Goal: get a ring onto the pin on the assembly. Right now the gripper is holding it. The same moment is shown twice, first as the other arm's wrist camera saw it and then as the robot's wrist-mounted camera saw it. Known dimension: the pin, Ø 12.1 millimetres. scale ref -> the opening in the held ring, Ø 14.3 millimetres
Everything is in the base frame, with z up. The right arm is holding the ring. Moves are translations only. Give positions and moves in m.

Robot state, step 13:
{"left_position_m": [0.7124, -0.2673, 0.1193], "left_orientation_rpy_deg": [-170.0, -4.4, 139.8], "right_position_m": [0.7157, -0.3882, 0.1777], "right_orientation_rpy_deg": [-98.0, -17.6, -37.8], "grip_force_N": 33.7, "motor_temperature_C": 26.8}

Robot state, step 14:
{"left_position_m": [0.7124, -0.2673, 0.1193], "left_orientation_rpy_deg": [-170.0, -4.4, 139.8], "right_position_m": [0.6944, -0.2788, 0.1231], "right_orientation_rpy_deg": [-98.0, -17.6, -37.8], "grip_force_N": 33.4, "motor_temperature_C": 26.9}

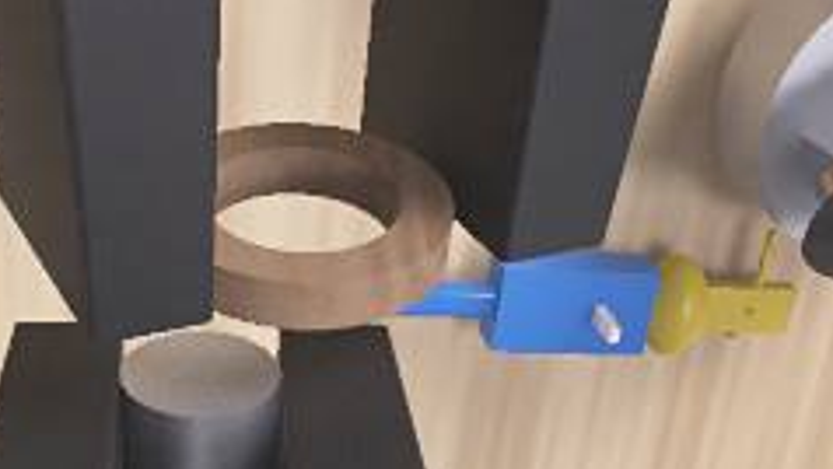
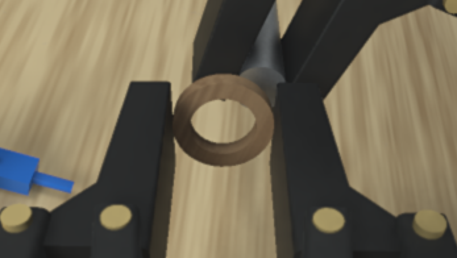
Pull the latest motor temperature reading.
26.9 C

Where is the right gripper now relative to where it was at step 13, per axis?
[-0.0213, 0.1094, -0.0546]
